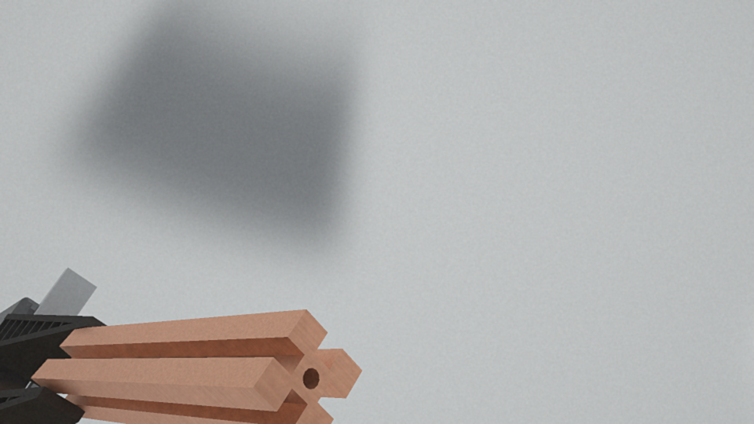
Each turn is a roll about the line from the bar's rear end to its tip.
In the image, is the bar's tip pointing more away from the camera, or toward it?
Toward
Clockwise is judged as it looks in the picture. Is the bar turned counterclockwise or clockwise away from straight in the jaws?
Clockwise
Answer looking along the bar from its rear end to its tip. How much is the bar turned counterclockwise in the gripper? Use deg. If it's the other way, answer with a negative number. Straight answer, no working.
7
